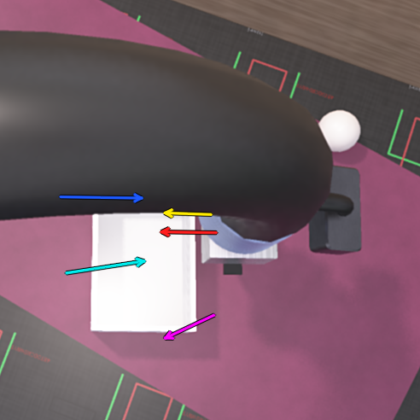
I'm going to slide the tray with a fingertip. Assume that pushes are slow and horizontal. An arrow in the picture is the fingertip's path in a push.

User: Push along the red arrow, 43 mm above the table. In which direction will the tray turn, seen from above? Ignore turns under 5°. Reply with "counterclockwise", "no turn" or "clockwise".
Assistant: counterclockwise
